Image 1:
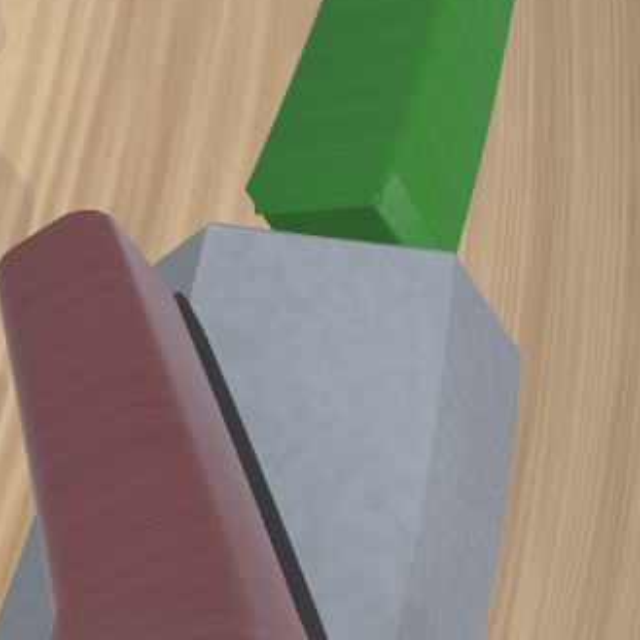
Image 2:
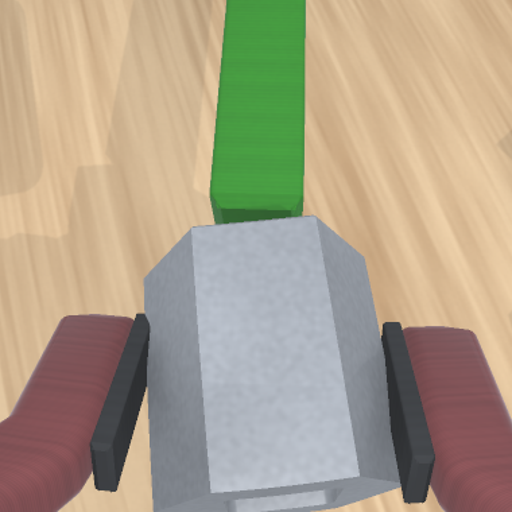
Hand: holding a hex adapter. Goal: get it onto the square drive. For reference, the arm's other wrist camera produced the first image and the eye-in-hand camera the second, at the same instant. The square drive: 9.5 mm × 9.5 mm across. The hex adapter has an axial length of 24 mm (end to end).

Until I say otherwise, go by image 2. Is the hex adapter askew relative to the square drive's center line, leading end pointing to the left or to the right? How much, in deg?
Left, 9°
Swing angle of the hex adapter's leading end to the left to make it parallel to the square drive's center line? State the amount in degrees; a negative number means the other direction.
-9
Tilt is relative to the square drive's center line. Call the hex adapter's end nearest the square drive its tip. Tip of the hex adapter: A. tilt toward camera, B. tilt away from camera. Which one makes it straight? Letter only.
A
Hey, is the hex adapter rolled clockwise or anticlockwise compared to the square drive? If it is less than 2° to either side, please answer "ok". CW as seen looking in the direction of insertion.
ok
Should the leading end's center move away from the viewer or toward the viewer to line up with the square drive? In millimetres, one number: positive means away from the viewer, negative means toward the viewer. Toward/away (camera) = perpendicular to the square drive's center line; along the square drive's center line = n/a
0
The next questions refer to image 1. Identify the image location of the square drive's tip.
(342,250)
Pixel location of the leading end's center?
(314,326)
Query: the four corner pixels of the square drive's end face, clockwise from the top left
(251,210), (378,199), (431,290), (310,294)
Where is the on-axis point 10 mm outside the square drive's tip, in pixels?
(278,410)
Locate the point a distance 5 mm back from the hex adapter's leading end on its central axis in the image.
(296,416)
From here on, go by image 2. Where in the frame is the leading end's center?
(254,266)
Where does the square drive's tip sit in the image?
(256,223)
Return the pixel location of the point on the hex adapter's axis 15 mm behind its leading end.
(271,407)
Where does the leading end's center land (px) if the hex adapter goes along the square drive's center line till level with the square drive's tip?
(256,222)
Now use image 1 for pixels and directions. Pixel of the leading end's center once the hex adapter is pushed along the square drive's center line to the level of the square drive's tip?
(343,250)
